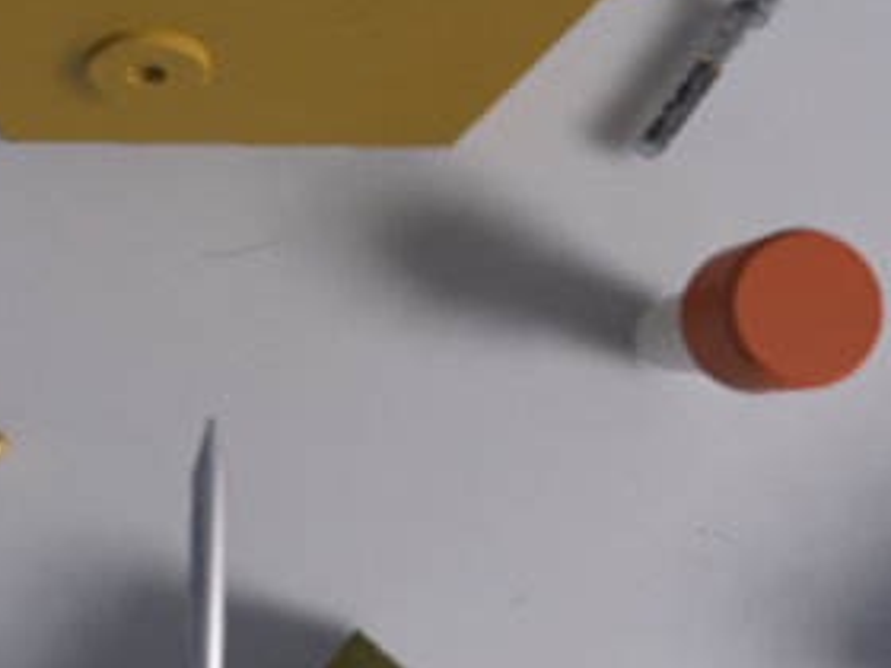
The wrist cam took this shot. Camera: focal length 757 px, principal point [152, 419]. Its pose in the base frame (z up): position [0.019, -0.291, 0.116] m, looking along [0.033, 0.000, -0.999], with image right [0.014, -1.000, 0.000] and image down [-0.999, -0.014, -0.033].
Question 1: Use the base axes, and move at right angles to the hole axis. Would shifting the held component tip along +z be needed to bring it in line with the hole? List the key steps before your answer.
Move right ≈ -8.1 mm, along [0.00, -1.00, 0.03]
Move to the far side ≈ 2.5 mm, along [0.00, -0.03, -1.00]
z: -8.1 × 0.03 + 2.5 × -1.0 = -2.7 mm
Final answer: no

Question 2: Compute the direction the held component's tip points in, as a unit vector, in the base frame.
[1.00, -0.02, 0.00]

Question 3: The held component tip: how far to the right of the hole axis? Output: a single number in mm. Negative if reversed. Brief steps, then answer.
Tip at [211, 417], hole at [146, 75]
Gap along the axis ≈ 41.3 mm
Pushed straight in, it lands at [215, 64]
Its miss has a component of 68.6 px right
Scale that way ≈ 8.43 px/mm
Offset = 68.6 / 8.43 = 8.1 mm
Final answer: +8.1

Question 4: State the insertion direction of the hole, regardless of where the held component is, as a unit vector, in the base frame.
[1.00, 0.00, 0.00]

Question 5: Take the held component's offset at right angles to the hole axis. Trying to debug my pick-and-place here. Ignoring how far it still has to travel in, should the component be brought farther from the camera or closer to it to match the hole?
Farther

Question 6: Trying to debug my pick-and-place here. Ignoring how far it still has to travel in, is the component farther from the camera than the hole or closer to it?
Closer

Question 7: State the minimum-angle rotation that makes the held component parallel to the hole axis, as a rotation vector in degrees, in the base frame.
[0, 0, 1]

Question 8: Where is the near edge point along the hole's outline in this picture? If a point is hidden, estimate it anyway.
[146, 65]

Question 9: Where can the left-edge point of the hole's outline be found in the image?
[127, 75]

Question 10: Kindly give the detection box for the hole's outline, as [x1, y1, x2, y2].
[127, 65, 165, 84]

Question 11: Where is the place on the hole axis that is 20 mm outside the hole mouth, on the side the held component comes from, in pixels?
[144, 239]

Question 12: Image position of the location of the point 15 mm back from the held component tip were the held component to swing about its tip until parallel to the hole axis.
[210, 548]

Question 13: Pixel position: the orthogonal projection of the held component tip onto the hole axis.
[142, 417]
